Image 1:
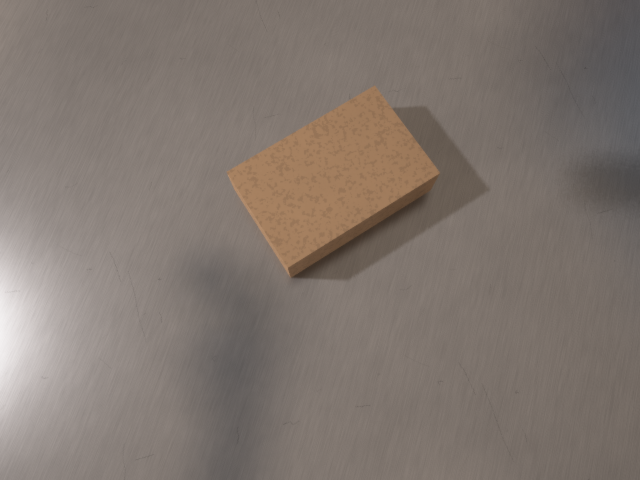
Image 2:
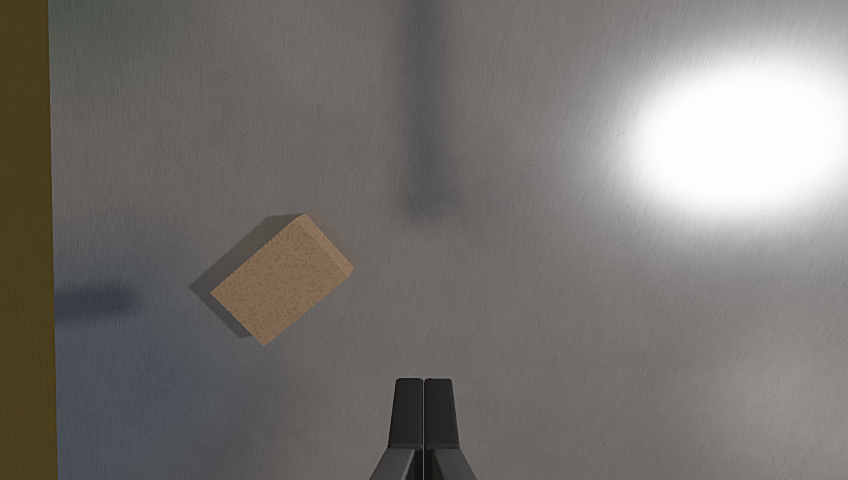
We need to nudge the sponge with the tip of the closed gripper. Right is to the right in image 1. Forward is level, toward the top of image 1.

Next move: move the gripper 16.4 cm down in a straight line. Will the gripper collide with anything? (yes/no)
no
